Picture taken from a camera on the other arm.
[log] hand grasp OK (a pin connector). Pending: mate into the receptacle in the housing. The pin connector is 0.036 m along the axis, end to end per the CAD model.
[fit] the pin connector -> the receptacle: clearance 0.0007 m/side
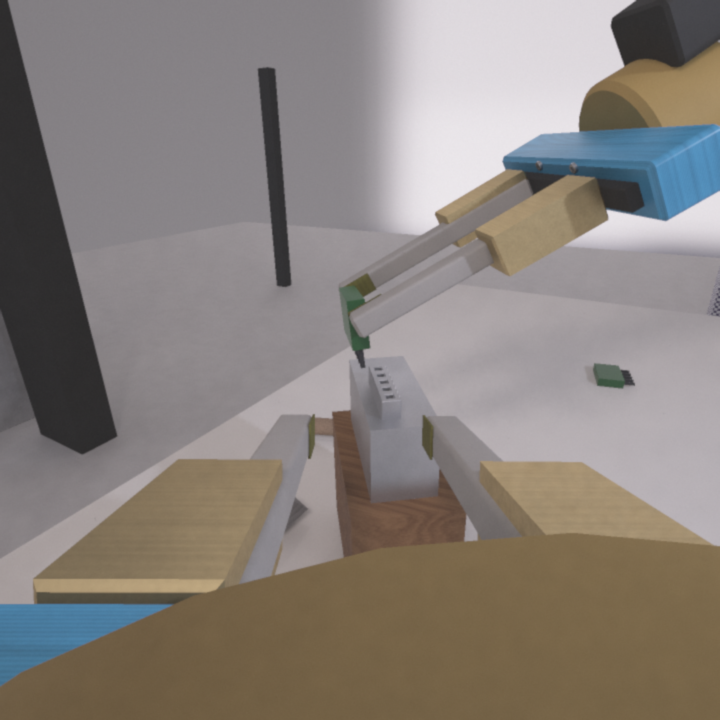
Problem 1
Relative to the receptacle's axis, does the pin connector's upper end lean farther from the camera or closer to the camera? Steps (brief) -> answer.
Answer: If it were straight, the pin connector would be seen about 67° from end-on
It's seen about 72° from end-on
Its upper end leans 72 - 67 = 5° farther from the camera, so its leading end points closer to the camera
Answer: Farther

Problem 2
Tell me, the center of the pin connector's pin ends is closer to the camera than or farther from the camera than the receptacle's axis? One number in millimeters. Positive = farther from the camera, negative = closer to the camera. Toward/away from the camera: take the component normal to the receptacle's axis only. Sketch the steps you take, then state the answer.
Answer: Leading end at (358, 358), receptacle at (383, 381)
Gap along the axis ≈ 3.9 mm
Pushed straight in, it lands at (359, 364)
Its miss has a component of 17.1 px farther from the camera
Scale that way ≈ 0.81 px/mm
Offset = 17.1 / 0.81 = 21.1 mm
Answer: 21.1
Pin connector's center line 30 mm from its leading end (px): (352, 303)
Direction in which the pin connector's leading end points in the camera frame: [0.12, 0.94, 0.32]
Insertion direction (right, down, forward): [0.02, 0.92, 0.40]
